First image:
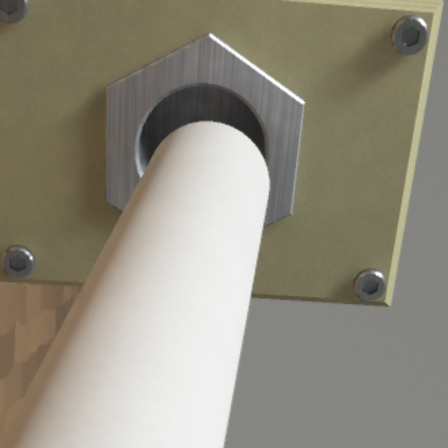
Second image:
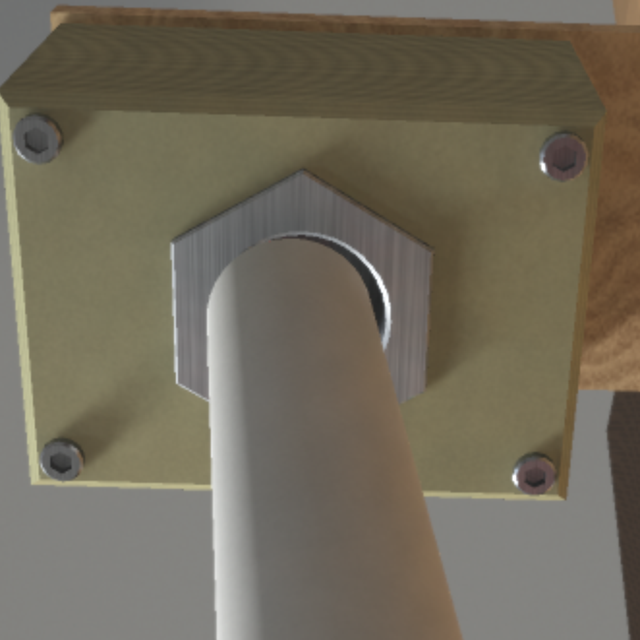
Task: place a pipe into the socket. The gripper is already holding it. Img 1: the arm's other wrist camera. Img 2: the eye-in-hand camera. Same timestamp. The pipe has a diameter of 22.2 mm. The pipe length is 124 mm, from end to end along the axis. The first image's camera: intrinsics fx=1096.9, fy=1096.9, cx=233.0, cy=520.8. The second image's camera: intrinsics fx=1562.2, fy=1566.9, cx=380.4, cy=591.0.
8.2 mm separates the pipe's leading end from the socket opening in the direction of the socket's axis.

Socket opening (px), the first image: (202, 153)
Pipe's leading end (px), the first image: (208, 184)
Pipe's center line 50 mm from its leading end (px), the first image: (173, 285)
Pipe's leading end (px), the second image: (289, 318)
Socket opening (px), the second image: (301, 319)
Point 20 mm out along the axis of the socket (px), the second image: (295, 373)
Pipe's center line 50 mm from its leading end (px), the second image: (316, 494)
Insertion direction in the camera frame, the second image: [0.00, -0.50, 0.87]
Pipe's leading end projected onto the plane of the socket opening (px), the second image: (292, 297)
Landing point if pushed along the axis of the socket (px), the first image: (208, 170)
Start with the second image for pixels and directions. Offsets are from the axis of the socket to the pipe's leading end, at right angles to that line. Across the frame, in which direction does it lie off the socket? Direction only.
left
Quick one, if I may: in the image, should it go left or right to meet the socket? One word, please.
right
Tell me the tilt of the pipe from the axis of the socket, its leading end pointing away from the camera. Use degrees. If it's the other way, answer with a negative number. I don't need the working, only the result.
-1
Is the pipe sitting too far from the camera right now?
No
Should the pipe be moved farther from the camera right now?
Yes
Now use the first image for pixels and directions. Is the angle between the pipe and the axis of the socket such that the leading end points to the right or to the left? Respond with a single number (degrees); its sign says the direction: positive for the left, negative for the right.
-6
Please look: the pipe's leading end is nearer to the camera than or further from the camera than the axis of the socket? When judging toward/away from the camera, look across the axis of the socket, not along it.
Further
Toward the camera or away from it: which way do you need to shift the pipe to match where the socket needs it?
Toward
